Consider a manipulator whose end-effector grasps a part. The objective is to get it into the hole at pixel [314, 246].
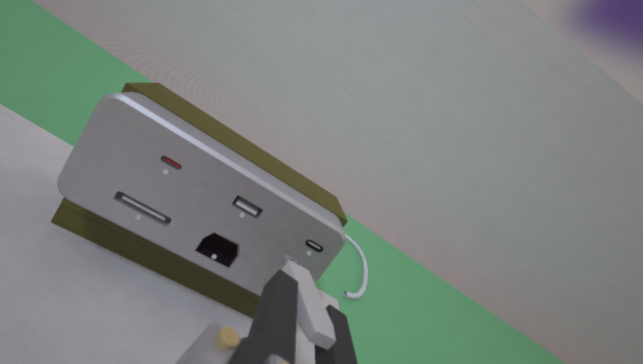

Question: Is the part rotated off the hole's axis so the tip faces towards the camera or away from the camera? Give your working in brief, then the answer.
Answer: Tip at (291, 259)
30 mm back along its center line: (310, 310)
If it were straight, that would be at (294, 308)
The difference has a component of 5.4 px away from the camera
At about 2.54 px/mm, that's 5.4 / 2.54 = 2.1 mm
Its rear end leans asin(2.1 / 30) = 4° that way, so its tip points towards the camera
Answer: Towards
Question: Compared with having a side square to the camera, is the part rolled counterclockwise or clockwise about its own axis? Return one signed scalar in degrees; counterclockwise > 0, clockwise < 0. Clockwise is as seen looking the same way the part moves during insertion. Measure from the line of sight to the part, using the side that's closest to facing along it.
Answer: 33
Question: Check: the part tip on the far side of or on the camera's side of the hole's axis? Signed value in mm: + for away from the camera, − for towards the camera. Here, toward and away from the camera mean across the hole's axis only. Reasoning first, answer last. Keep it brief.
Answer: Tip at (291, 259), hole at (314, 246)
Gap along the axis ≈ 11.8 mm
Pushed straight in, it lands at (291, 245)
Its miss has a component of 3.1 px towards the camera
Scale that way ≈ 1.97 px/mm
Offset = 3.1 / 1.97 = 1.6 mm
Answer: -1.6
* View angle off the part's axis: 36 degrees
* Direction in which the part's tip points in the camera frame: [-0.29, -0.34, 0.89]
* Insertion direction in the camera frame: [-0.11, -0.29, 0.95]
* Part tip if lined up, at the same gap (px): (316, 259)
